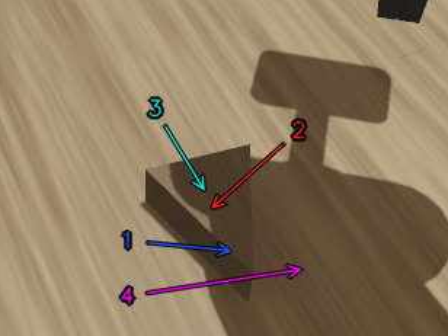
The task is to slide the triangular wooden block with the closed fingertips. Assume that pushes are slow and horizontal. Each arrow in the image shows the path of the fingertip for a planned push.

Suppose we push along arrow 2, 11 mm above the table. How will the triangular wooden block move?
It slides, and turns counterclockwise by about 20° (seen from above).
